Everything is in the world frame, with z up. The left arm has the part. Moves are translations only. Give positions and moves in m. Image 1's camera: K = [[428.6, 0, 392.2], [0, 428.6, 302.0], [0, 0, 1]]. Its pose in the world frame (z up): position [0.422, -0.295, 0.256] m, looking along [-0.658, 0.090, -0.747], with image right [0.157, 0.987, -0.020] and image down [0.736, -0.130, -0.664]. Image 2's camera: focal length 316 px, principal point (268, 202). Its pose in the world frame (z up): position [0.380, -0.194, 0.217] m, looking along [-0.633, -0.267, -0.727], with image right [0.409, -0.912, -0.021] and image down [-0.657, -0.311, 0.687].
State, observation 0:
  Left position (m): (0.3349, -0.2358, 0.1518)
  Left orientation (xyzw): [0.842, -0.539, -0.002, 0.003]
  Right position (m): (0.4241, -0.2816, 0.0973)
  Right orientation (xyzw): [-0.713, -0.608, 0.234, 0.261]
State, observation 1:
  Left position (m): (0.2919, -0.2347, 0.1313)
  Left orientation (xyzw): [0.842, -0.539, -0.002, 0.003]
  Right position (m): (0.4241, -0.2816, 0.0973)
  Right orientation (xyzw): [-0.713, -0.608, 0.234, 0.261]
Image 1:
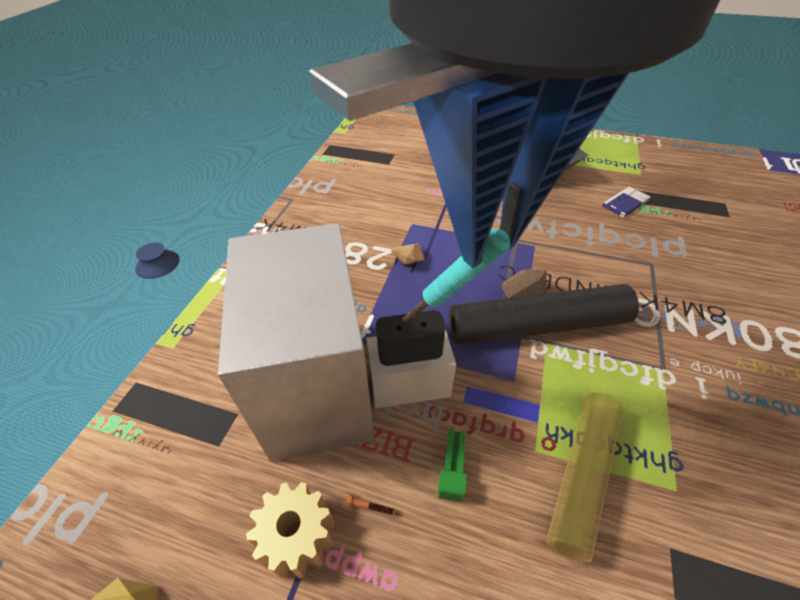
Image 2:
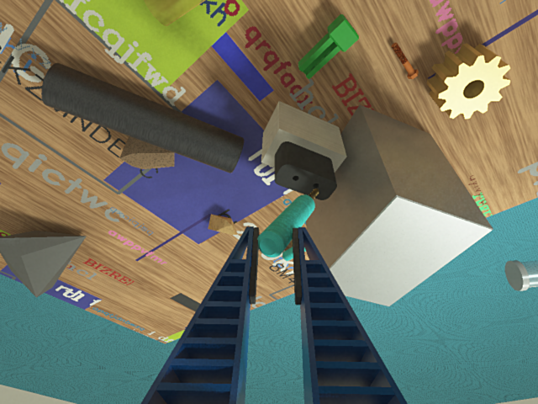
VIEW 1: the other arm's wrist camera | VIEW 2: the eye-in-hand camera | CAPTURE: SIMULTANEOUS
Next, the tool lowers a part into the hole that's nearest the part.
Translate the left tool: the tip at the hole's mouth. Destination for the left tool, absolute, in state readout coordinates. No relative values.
(0.2895, -0.2354, 0.1251)
